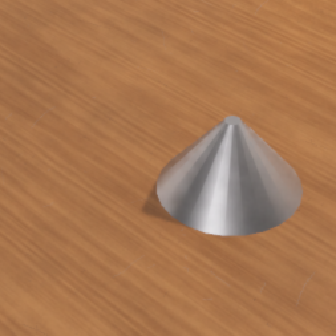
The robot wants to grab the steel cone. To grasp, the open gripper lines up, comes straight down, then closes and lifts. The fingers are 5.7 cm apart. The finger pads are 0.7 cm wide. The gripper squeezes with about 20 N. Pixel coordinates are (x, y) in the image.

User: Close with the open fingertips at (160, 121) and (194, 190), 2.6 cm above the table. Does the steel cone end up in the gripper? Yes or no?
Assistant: No
